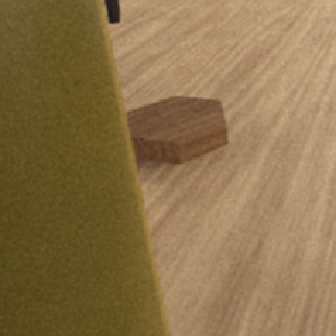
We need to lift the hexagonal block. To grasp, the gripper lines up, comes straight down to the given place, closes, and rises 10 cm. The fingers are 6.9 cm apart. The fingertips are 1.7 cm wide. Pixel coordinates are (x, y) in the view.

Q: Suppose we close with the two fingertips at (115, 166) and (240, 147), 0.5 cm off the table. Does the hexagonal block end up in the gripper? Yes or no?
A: No
